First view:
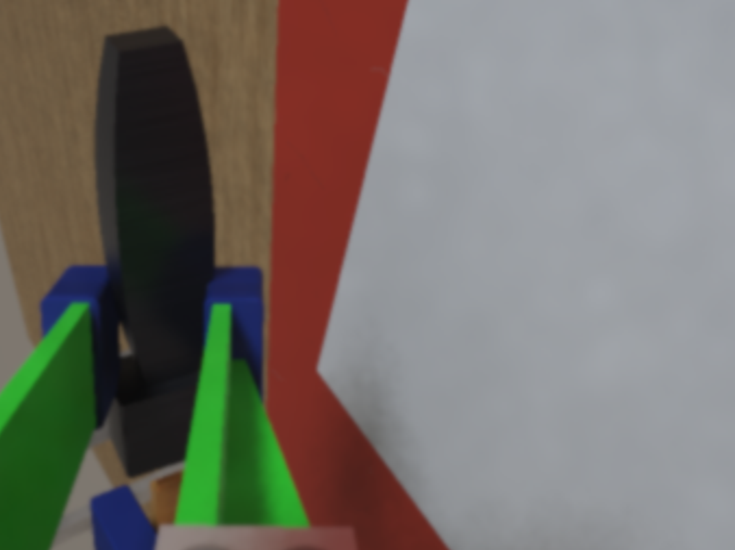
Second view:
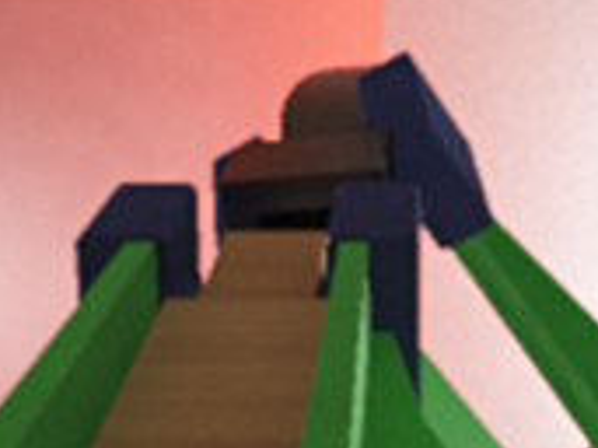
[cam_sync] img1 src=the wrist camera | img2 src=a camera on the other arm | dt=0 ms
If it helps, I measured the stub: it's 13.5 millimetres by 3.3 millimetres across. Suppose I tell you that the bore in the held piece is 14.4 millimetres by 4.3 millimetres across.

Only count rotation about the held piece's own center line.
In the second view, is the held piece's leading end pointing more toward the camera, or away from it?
toward

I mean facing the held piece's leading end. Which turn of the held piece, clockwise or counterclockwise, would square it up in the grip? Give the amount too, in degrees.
counterclockwise, 25 degrees
